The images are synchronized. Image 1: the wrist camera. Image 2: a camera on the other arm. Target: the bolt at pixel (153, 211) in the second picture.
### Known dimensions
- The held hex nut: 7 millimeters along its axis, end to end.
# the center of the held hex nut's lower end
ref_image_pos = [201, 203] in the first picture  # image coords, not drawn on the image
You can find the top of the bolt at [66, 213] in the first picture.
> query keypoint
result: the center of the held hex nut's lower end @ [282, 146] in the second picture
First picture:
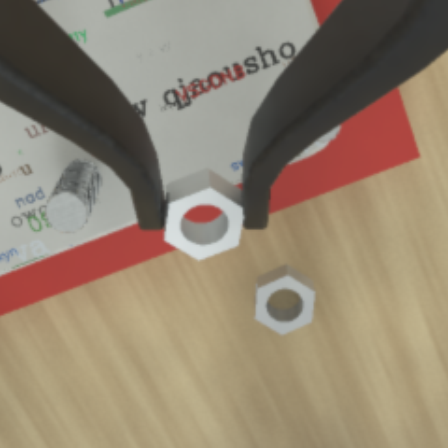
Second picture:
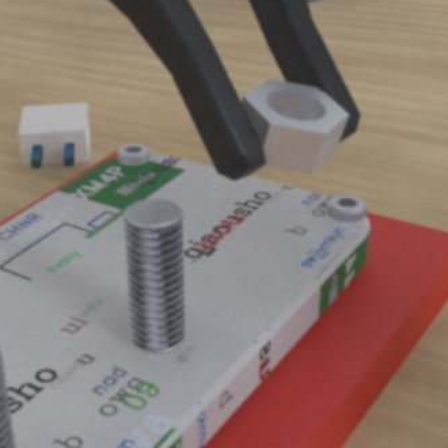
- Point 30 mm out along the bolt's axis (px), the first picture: [35, 281]
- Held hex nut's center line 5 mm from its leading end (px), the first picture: [203, 219]
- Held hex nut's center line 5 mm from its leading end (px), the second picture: [292, 116]
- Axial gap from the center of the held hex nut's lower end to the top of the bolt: 1.7 mm
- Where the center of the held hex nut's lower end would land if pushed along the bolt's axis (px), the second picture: [282, 156]
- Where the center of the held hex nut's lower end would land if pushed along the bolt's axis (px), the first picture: [201, 200]

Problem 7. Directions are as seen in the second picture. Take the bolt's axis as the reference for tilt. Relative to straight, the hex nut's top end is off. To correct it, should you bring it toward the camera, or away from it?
away

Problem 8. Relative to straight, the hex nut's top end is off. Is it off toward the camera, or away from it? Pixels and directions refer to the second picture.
toward

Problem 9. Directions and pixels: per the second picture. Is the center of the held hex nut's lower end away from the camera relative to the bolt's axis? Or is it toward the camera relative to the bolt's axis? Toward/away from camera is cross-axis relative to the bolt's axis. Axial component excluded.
Away

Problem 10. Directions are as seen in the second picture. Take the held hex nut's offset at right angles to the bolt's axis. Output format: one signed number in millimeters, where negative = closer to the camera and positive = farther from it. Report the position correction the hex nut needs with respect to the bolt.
-16.7

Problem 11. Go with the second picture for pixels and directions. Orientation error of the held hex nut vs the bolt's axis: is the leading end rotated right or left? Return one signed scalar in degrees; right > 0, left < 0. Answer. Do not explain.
-12.2

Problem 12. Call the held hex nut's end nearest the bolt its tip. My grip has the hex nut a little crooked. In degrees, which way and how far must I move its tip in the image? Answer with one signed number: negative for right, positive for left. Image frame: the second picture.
-12.2°
